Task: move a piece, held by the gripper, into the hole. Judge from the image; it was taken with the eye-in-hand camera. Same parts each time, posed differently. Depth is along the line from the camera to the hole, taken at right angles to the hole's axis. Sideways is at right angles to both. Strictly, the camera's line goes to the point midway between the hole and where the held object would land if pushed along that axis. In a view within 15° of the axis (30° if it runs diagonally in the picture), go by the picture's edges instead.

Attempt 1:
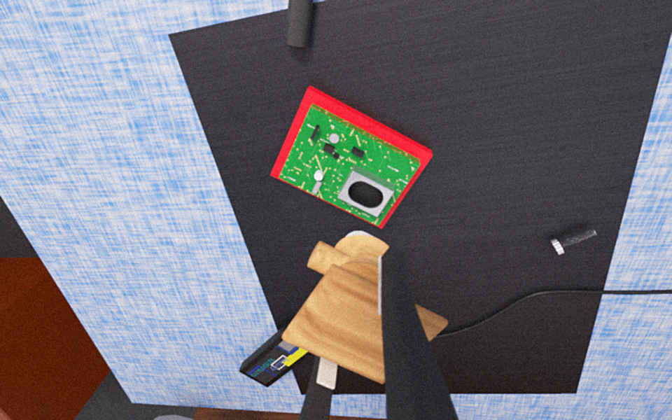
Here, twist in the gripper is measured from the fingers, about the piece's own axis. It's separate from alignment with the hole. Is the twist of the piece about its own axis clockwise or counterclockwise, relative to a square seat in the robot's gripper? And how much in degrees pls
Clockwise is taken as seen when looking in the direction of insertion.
0°

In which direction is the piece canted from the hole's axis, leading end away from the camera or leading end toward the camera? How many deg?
0°

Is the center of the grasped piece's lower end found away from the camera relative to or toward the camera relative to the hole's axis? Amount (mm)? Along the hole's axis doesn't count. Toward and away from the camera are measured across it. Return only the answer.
toward, 1 mm

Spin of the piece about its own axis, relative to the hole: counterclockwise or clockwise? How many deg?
clockwise, 2°

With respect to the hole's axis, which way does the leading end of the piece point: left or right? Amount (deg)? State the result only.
0°

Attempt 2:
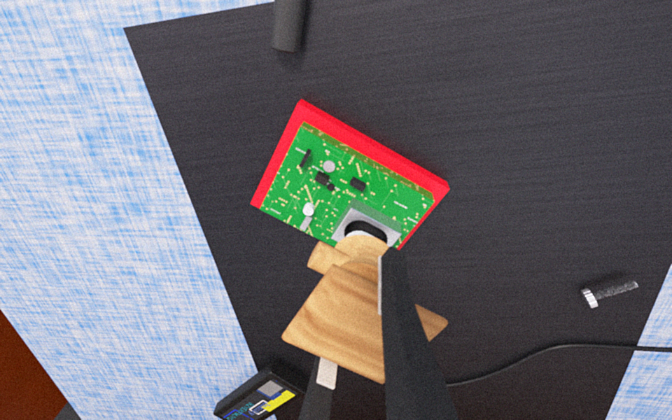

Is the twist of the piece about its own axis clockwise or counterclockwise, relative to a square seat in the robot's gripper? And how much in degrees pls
0°

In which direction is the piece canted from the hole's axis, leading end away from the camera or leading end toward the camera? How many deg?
0°

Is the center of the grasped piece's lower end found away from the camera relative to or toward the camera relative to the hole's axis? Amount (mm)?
0 mm

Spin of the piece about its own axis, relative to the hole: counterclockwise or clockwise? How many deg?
0°

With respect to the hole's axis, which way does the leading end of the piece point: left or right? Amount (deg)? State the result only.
0°

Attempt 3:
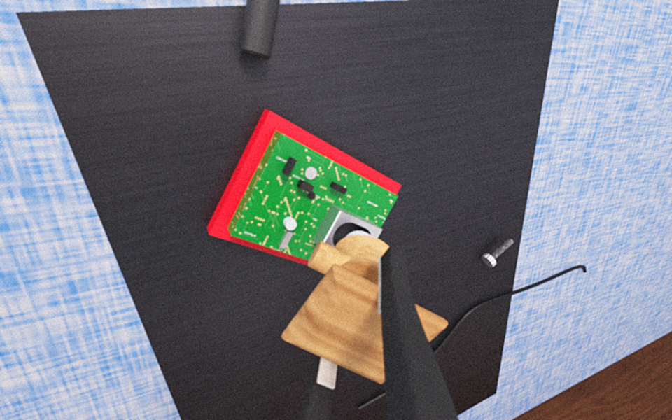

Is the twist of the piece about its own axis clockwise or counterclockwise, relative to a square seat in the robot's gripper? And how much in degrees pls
clockwise, 1°

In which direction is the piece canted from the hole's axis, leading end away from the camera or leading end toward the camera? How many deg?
away, 16°

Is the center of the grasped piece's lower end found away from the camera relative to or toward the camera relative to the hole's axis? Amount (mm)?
away, 1 mm

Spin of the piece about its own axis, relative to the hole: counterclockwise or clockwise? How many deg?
counterclockwise, 4°

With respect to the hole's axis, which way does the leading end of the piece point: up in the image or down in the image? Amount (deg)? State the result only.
up, 28°

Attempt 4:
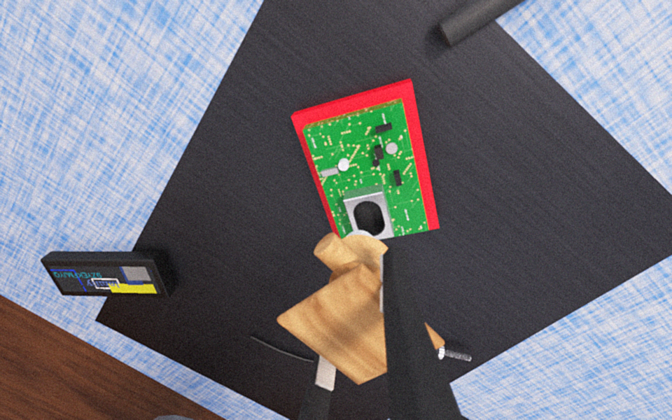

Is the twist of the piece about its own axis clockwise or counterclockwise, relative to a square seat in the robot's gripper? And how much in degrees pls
clockwise, 19°

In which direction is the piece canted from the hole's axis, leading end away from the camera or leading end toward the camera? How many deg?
0°

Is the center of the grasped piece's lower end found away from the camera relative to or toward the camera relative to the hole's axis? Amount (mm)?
away, 1 mm

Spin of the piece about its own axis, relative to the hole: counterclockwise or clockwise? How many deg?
counterclockwise, 26°

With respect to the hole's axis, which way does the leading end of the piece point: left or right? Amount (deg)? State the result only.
0°

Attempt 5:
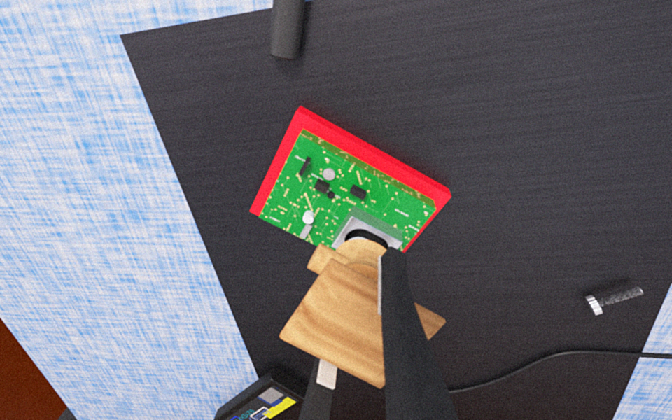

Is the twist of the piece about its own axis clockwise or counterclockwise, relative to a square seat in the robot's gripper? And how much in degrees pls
0°

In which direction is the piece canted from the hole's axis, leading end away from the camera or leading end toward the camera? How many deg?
away, 5°

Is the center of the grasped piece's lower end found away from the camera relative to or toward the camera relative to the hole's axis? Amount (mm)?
away, 2 mm

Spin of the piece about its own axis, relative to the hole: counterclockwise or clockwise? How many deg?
0°

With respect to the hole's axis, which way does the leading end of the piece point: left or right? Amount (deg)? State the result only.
right, 1°

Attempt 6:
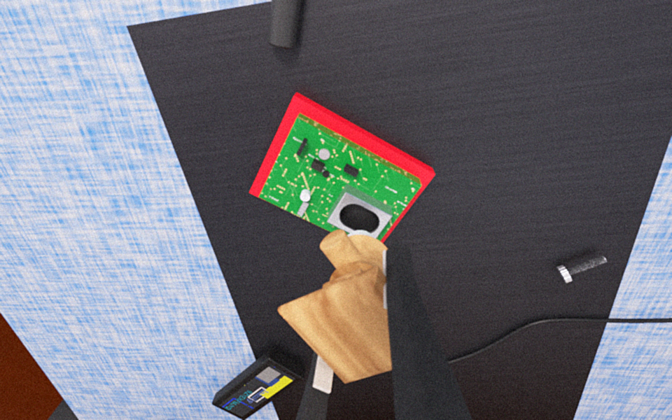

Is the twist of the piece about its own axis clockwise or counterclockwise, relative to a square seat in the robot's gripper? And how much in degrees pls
clockwise, 29°

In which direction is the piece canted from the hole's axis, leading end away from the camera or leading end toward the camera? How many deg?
0°

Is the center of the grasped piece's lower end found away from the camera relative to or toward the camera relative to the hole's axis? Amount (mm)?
away, 2 mm

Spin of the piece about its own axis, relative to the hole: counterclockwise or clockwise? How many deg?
clockwise, 29°

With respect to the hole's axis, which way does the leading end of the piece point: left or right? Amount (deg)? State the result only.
right, 3°

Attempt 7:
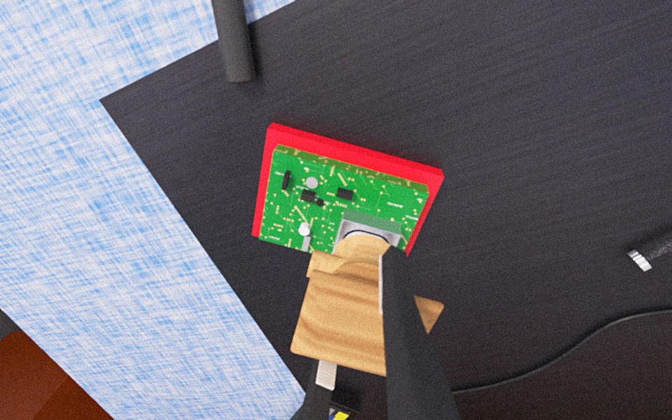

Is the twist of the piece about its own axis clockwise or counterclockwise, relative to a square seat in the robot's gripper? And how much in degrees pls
counterclockwise, 14°

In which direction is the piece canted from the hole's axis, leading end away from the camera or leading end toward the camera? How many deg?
0°

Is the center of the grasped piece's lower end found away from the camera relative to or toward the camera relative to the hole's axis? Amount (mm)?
0 mm

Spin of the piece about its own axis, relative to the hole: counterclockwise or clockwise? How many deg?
0°

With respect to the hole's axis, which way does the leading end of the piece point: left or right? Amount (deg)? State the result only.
0°

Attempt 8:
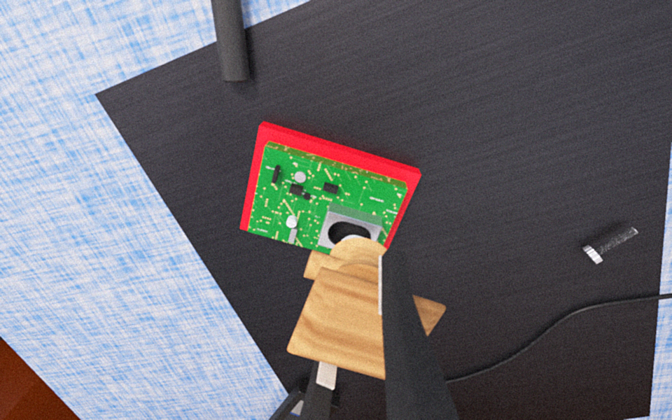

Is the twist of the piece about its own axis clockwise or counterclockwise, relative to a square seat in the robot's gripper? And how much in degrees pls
counterclockwise, 9°

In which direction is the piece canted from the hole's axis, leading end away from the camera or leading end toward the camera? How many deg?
0°

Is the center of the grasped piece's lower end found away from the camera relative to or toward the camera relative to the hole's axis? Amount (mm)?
0 mm

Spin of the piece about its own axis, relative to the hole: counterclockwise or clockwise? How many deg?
clockwise, 3°

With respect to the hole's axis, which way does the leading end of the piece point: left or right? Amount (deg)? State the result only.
0°
